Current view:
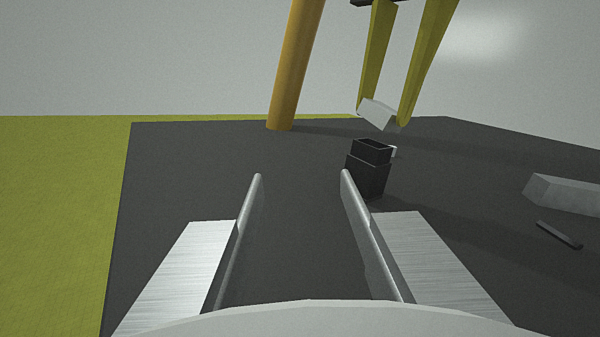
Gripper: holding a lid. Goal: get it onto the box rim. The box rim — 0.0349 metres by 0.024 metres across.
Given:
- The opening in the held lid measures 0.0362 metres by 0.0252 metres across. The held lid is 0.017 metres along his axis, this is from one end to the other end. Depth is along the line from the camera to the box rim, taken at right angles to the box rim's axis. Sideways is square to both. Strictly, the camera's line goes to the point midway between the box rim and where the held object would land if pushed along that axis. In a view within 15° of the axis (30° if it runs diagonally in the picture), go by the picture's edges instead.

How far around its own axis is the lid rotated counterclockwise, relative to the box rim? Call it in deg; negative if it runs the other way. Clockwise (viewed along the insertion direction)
-3
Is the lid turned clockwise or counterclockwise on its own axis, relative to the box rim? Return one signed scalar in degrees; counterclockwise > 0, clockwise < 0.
-3
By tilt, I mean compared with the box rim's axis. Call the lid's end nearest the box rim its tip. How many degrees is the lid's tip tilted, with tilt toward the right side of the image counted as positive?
-15°
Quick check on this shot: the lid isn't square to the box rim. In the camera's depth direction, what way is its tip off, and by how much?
Away from the camera, 3°
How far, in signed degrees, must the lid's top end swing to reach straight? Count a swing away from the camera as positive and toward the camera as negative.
+3°
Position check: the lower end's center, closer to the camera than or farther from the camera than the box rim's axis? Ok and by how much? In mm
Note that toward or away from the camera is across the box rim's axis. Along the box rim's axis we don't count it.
Hard to tell from this view: somewhere between 15.0 mm closer and 2.0 mm farther. A closer look or another angle would help.
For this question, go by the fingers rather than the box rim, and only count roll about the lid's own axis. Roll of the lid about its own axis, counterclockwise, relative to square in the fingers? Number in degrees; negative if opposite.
-7
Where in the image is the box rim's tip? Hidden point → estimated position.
(372, 143)
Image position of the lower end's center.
(376, 122)
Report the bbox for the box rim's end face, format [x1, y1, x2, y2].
[353, 137, 393, 149]
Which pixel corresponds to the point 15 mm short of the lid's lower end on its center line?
(384, 109)
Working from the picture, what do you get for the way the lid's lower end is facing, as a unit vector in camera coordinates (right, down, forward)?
[-0.34, 0.79, 0.50]
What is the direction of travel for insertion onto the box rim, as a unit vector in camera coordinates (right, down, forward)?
[-0.11, 0.91, 0.41]
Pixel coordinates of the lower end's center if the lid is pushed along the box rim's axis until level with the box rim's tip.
(371, 143)
